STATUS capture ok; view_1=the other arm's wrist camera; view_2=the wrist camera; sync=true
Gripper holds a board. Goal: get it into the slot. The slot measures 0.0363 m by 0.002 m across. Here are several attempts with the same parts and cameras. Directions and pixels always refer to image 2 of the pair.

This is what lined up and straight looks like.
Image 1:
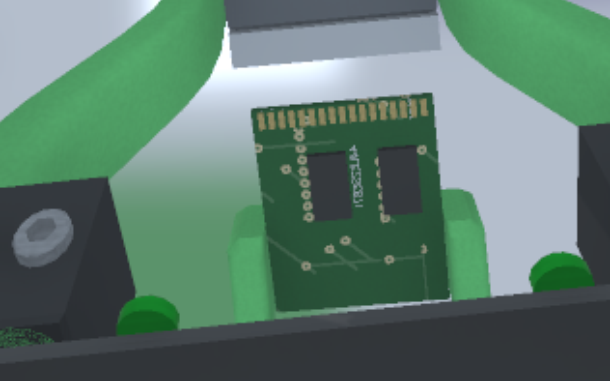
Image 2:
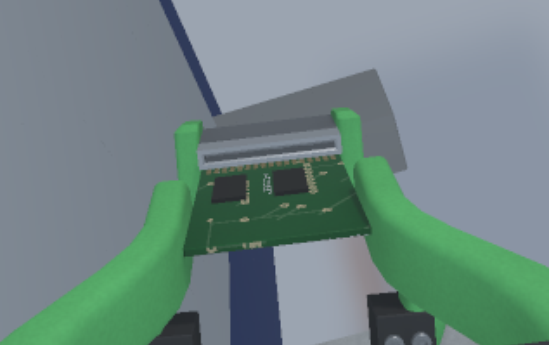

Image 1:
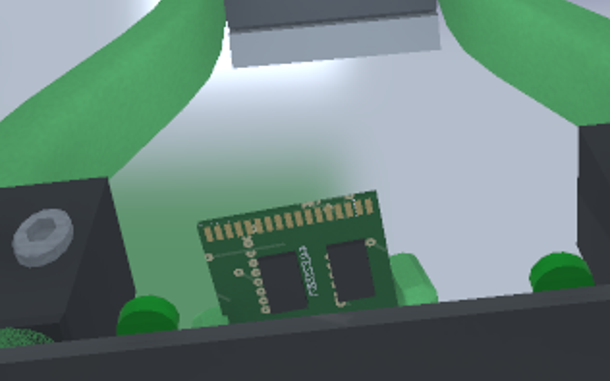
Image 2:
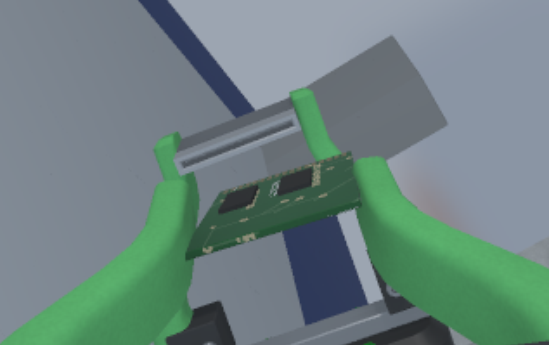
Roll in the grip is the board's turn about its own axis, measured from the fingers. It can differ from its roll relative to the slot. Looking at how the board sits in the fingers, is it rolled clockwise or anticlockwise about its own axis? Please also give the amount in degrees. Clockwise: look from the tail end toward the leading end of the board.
12° anticlockwise
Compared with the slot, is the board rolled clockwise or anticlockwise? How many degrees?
2° clockwise
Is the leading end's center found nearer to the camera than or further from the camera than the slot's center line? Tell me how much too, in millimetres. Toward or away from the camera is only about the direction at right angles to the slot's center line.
0.6 mm nearer
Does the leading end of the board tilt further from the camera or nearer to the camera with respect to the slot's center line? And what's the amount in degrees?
6° further
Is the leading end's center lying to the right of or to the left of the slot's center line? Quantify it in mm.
13.3 mm right
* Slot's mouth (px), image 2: (237, 144)

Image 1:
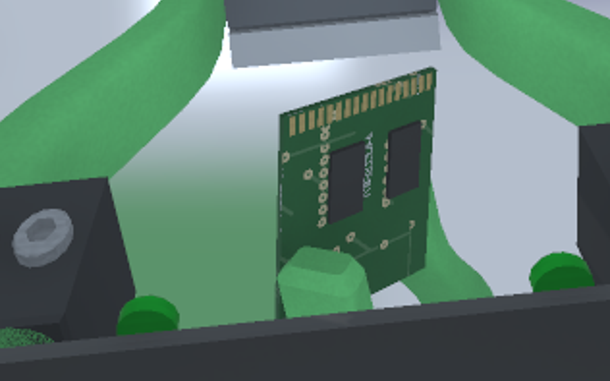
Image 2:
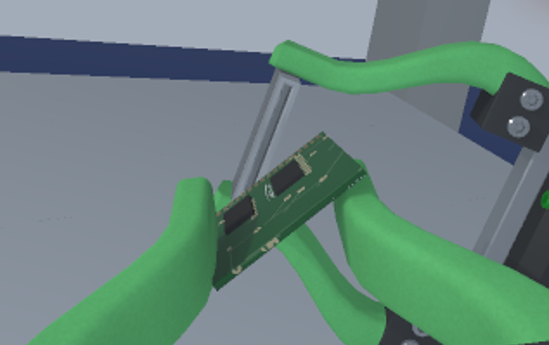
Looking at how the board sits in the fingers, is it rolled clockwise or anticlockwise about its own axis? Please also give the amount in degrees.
31° anticlockwise
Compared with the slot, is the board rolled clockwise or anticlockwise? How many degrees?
33° clockwise
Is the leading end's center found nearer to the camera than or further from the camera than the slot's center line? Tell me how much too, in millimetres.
5.3 mm further
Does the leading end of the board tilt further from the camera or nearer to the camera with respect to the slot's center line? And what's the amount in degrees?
7° further
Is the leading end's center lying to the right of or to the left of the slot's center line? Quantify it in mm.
0.8 mm right
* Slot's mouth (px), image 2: (264, 148)
